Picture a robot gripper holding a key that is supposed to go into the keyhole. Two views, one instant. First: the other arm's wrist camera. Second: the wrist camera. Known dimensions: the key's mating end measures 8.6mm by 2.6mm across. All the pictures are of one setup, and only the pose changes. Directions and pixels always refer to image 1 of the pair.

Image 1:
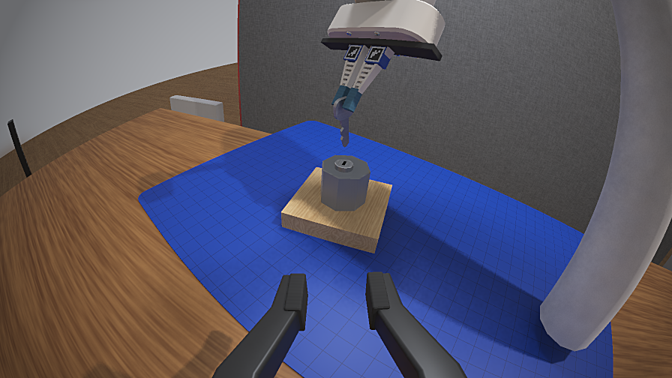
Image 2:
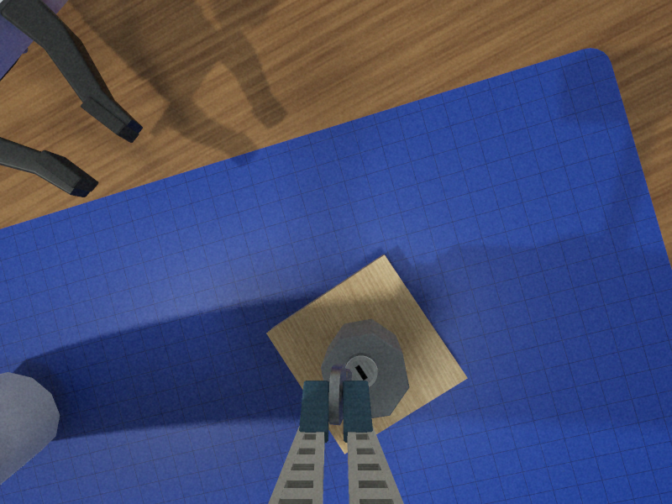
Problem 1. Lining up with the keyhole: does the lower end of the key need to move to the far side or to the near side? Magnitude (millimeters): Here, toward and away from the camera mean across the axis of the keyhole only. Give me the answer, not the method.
far side, 10 mm
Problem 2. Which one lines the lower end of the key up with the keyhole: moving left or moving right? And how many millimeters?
right, 1 mm
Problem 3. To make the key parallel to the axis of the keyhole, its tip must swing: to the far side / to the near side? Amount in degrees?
near side, 11°
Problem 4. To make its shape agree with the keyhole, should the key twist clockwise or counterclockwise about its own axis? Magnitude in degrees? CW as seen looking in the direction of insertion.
counterclockwise, 34°
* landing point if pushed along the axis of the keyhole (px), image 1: [342, 167]
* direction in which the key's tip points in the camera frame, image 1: [0.04, 0.71, 0.70]

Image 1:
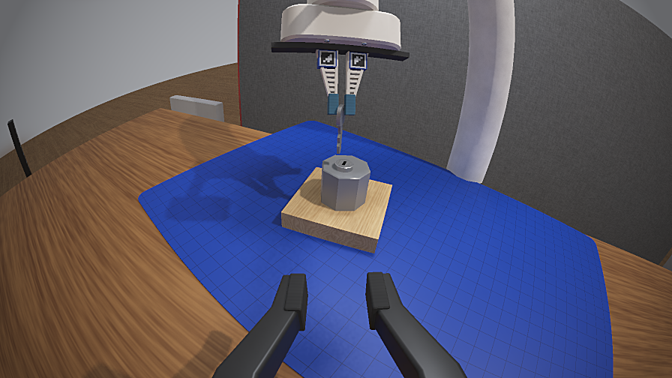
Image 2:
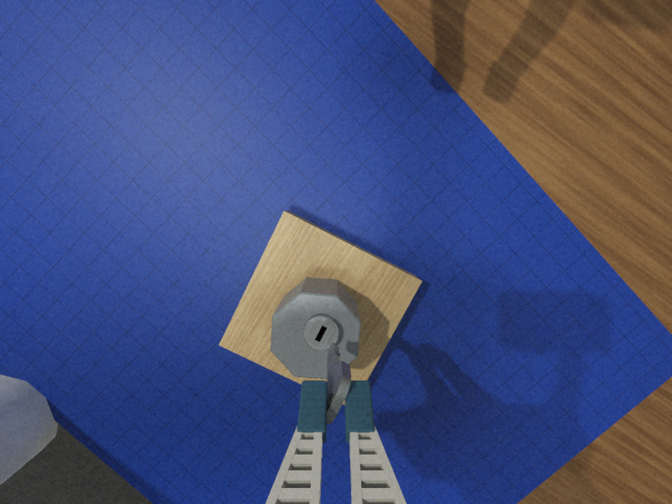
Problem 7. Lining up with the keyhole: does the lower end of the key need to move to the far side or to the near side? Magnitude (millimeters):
near side, 1 mm
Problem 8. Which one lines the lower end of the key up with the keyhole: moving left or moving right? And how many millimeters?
right, 7 mm
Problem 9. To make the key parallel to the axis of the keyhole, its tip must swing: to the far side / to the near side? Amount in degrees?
0°
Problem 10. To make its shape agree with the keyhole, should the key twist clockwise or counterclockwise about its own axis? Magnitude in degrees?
clockwise, 1°
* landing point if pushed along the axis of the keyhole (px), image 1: [337, 162]
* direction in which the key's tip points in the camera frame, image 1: [-0.06, 0.83, 0.56]

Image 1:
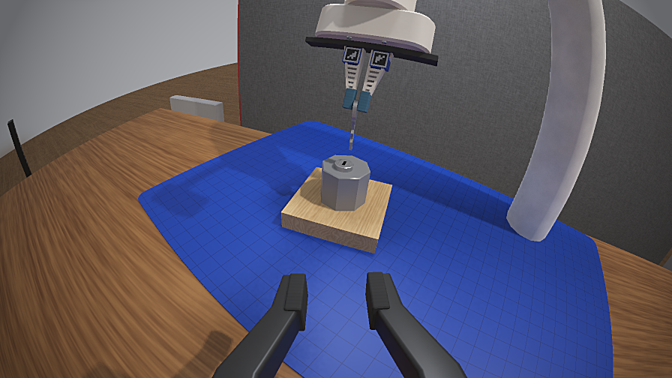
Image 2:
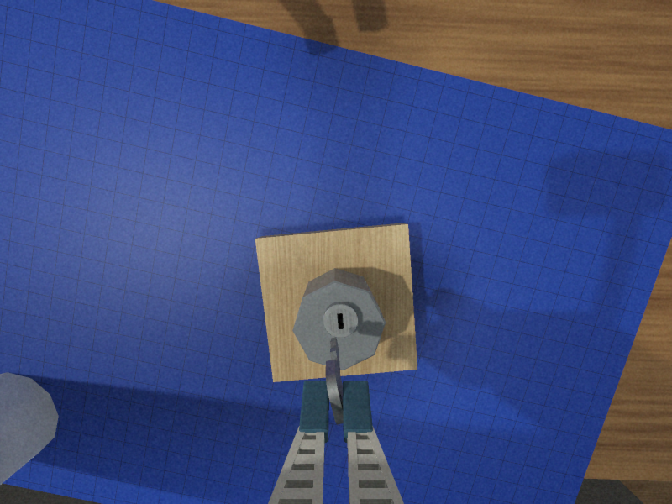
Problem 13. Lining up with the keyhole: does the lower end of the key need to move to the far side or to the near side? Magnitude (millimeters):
near side, 3 mm
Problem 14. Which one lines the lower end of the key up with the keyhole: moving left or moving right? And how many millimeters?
left, 5 mm
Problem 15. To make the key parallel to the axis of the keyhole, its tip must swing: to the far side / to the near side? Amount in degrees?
far side, 5°
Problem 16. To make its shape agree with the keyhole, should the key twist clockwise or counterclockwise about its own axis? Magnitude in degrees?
clockwise, 7°
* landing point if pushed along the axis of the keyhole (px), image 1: [348, 162]
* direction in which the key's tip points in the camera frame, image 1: [-0.09, 0.87, 0.49]

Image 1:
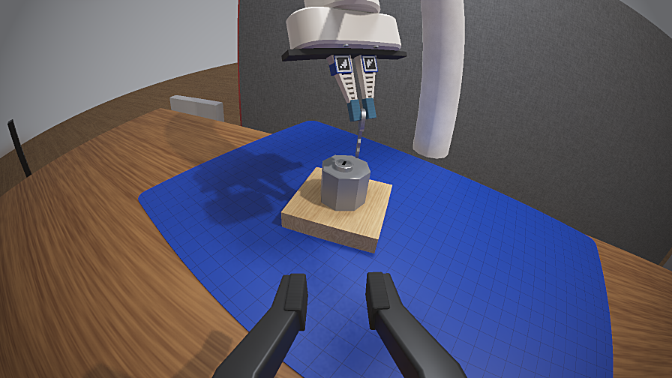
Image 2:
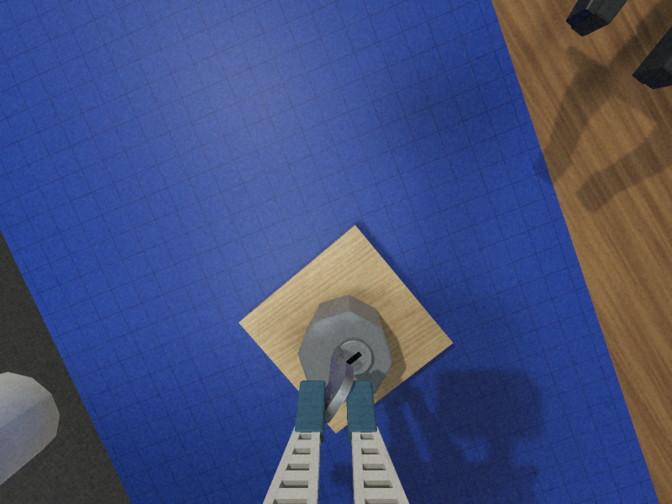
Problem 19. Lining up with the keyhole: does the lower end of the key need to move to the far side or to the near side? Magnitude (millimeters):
far side, 1 mm
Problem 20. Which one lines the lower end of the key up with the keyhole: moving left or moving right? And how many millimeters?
left, 12 mm
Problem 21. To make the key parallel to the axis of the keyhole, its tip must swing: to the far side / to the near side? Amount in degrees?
0°
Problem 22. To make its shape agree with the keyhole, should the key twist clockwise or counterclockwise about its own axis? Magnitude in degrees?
clockwise, 18°
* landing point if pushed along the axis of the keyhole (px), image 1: [355, 165]
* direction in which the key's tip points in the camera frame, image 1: [-0.08, 0.82, 0.56]

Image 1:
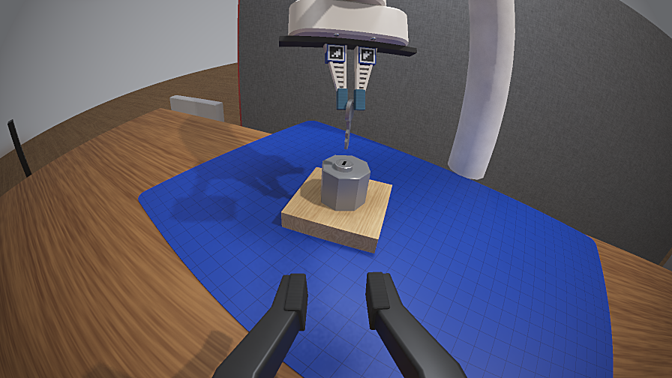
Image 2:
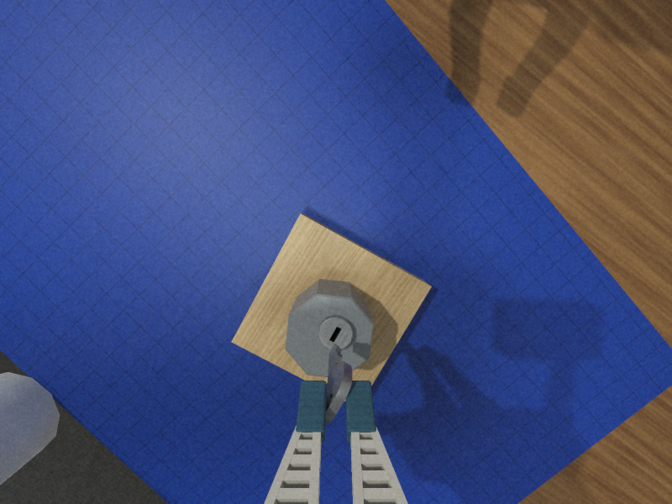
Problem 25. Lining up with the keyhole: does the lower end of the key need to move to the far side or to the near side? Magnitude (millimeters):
0 mm
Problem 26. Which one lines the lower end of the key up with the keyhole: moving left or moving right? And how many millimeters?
0 mm
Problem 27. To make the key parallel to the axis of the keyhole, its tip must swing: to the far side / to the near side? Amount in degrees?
0°
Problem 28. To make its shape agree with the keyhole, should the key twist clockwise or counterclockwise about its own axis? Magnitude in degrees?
0°
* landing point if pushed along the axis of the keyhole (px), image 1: [344, 163]
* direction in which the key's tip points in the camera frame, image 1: [-0.08, 0.82, 0.57]
